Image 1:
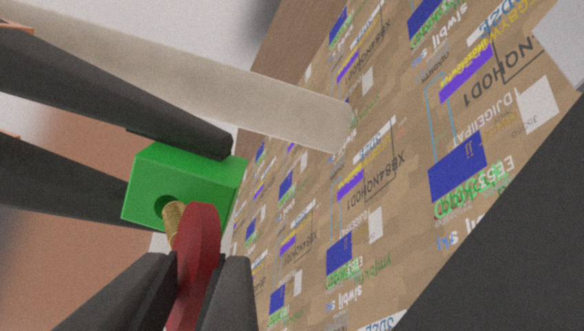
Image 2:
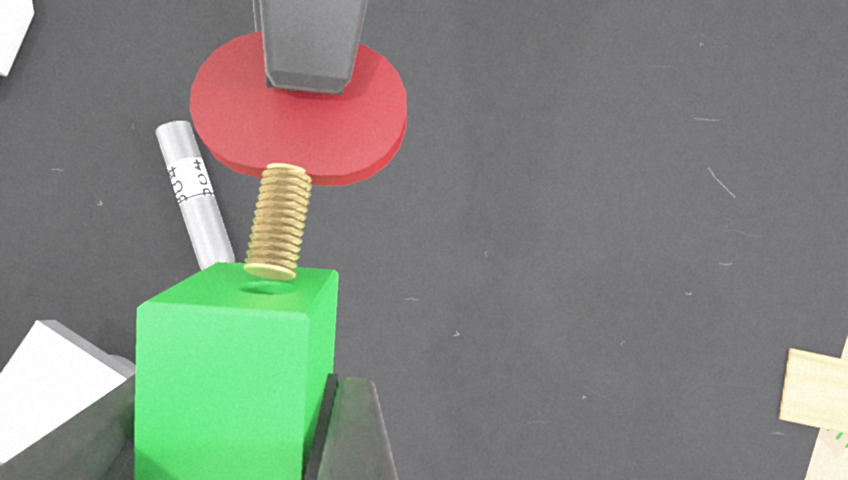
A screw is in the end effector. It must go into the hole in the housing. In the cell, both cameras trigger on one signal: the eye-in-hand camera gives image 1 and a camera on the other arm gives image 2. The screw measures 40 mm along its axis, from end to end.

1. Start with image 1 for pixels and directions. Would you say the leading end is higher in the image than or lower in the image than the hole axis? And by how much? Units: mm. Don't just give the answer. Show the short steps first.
Leading end at (175, 211), hole at (167, 208)
Gap along the axis ≈ 1.6 mm
Pushed straight in, it lands at (176, 209)
Its miss has a component of 1.4 px toward the bottom of the picture
Scale that way ≈ 3.05 px/mm
Offset = 1.4 / 3.05 = 0.5 mm
Answer: Lower, 0.5 mm
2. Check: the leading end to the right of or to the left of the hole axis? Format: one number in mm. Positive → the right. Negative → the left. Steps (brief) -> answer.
Leading end at (175, 211), hole at (167, 208)
Gap along the axis ≈ 1.6 mm
Pushed straight in, it lands at (176, 209)
Its miss has a component of 8.7 px to the right
Scale that way ≈ 3.22 px/mm
Offset = 8.7 / 3.22 = 2.7 mm
Answer: 2.7
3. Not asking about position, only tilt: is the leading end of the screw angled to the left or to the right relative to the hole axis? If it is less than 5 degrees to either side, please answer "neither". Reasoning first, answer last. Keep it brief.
Leading end at (175, 211)
30 mm back along its center line: (191, 272)
If it were straight, that would be at (141, 258)
The difference has a component of 44.9 px to the right
At about 4.07 px/mm, that's 44.9 / 4.07 = 11.0 mm
Its back end leans asin(11.0 / 30) = 22° that way, so its leading end points to the left
Answer: Left
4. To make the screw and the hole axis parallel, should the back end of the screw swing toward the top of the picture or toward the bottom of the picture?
Up
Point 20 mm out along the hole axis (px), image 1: (146, 235)
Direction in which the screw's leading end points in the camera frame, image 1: [-0.34, -0.42, 0.84]
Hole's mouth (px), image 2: (267, 287)
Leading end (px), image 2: (269, 273)
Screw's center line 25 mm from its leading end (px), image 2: (298, 123)
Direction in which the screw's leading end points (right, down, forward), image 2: [-0.12, 0.95, -0.28]
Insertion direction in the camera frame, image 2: [-0.07, 0.99, 0.13]
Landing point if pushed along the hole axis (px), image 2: (268, 284)
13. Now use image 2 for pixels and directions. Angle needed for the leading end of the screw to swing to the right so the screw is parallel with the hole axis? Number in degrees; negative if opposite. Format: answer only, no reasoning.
8
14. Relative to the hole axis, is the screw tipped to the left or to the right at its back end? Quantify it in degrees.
Right, 8 degrees
